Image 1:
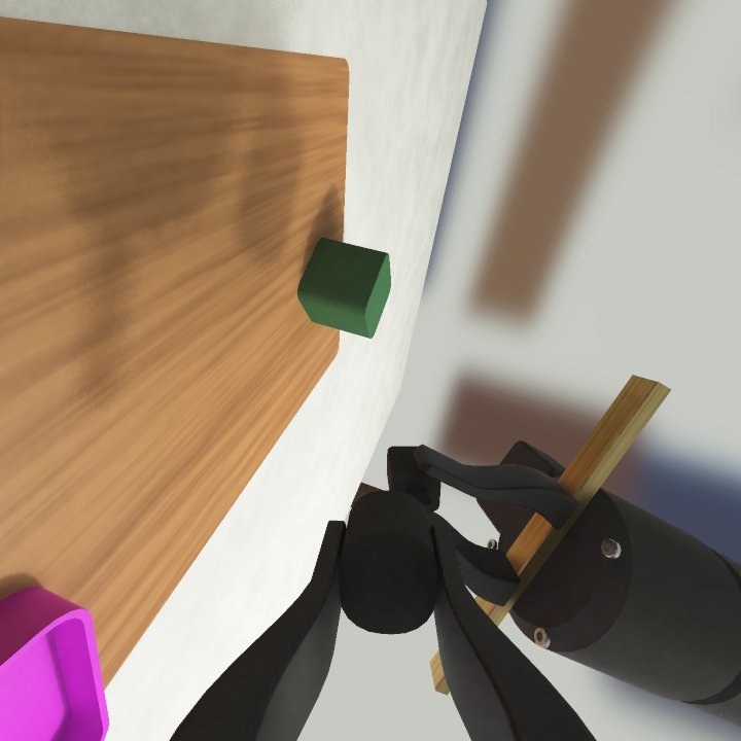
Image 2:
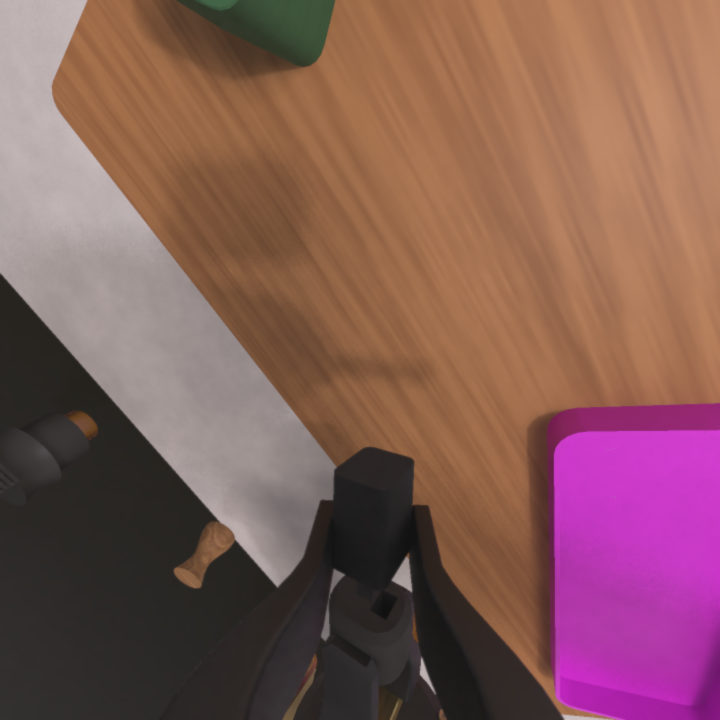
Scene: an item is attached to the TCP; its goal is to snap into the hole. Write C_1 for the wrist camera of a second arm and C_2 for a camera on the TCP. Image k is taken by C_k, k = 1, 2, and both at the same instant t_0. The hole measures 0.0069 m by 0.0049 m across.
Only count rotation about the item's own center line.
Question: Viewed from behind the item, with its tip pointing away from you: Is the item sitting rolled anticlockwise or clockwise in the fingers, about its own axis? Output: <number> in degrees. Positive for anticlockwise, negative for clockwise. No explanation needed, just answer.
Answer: -28
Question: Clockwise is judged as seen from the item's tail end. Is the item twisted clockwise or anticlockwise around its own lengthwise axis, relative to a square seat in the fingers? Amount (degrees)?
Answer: 28 degrees clockwise
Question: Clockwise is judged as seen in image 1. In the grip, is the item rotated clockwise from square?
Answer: no
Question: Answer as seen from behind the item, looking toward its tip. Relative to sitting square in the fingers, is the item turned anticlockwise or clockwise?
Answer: clockwise
